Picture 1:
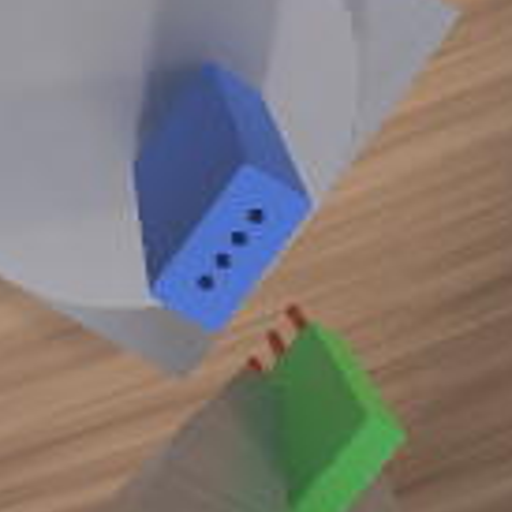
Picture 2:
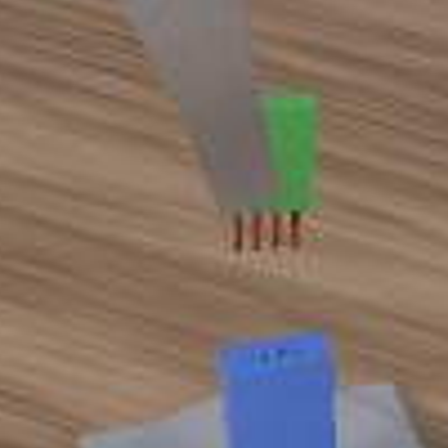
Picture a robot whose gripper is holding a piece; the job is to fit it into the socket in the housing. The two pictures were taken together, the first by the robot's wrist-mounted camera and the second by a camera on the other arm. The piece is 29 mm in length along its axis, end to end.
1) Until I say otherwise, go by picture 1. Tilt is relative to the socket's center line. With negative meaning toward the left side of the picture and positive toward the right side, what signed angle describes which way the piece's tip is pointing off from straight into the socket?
-5°

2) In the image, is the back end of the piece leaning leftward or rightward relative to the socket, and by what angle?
Rightward, 5°

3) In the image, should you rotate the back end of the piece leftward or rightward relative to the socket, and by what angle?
Leftward, 5°

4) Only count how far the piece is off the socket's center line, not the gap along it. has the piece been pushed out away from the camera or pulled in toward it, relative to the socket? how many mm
pushed out away from the camera, 1.0 mm
